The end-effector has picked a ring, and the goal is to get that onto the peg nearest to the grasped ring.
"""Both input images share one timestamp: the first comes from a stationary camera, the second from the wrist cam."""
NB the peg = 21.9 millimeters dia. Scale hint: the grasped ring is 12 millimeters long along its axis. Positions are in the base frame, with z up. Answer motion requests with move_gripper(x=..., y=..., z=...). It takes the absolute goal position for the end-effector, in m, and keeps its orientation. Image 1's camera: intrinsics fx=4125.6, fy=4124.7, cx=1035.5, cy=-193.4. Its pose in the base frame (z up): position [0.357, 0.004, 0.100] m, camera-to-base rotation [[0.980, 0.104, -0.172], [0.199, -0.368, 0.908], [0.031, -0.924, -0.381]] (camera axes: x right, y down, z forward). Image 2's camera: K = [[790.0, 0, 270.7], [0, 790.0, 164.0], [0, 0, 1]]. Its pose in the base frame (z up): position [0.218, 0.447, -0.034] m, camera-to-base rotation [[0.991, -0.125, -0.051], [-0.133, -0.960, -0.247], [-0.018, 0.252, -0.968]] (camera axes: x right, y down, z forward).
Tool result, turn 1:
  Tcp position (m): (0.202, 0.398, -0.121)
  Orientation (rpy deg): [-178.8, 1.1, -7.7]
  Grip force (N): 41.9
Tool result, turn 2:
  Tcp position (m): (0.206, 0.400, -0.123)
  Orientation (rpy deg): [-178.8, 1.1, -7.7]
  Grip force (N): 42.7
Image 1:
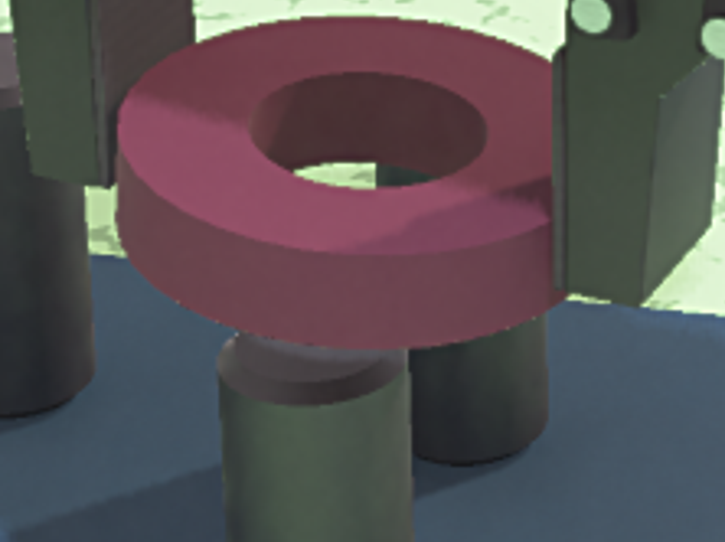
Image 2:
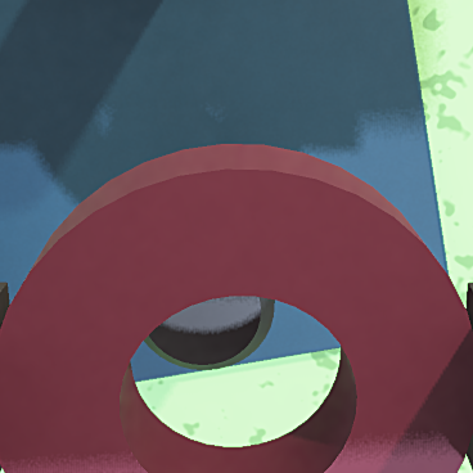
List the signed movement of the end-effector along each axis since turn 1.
(0.004, 0.002, -0.002)
